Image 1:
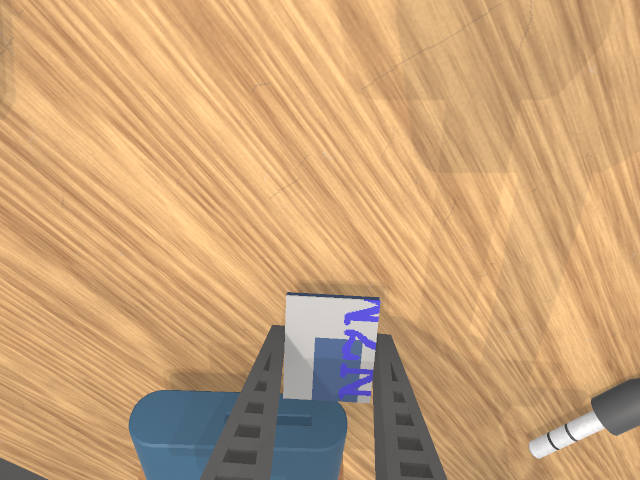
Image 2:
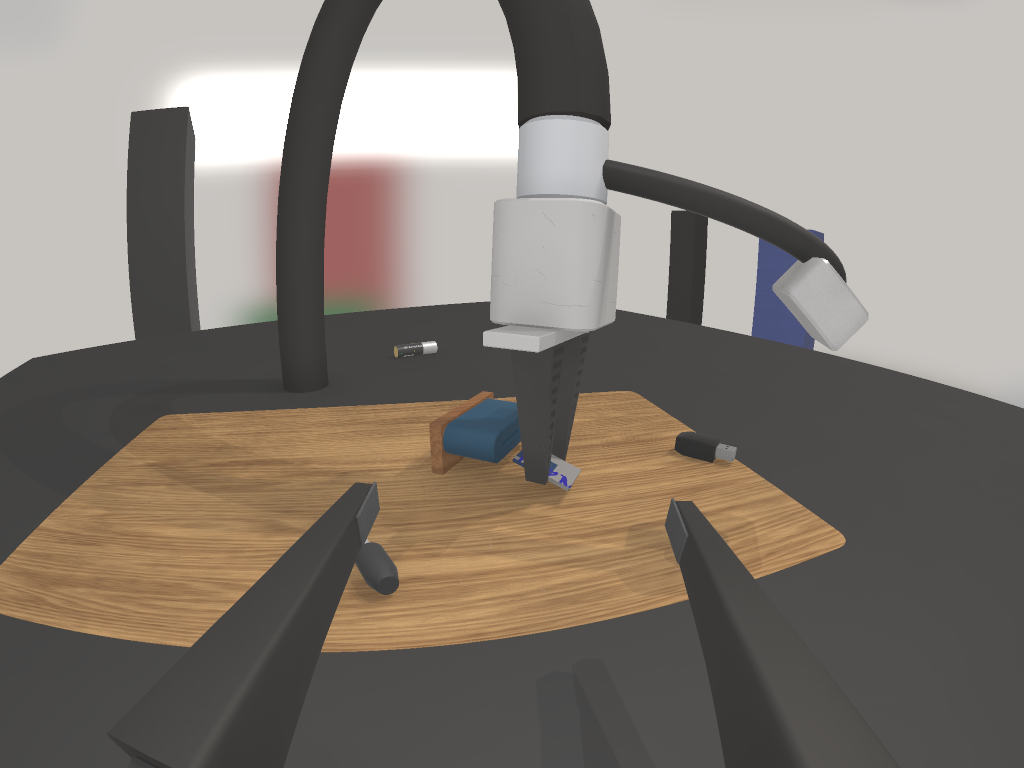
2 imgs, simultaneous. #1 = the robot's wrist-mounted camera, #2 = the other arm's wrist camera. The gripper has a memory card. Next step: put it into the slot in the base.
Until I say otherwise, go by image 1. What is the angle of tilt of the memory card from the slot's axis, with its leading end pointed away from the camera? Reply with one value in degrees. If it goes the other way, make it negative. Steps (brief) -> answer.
Leading end at (326, 398)
30 mm back along its center line: (332, 303)
If it were straight, that would be at (335, 330)
The difference has a component of 32.1 px away from the camera
At about 3.1 px/mm, that's 32.1 / 3.1 = 10.4 mm
Its back end leans asin(10.4 / 30) = 20° that way, so its leading end points towards the camera
Final answer: -20

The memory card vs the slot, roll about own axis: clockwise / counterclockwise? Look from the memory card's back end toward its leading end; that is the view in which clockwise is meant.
Clockwise
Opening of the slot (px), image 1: (268, 419)
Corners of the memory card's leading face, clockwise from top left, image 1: (283, 393), (369, 398), (369, 403), (283, 398)
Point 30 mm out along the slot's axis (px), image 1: (267, 357)
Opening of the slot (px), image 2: (511, 437)
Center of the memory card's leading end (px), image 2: (521, 451)
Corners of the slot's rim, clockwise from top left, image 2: (502, 443), (519, 428), (519, 432), (502, 447)
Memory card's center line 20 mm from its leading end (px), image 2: (554, 469)
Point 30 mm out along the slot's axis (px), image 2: (562, 446)
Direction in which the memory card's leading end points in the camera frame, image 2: [-0.86, -0.44, 0.25]
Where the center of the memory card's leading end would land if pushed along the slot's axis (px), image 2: (499, 447)
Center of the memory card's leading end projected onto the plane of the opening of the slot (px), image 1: (323, 422)
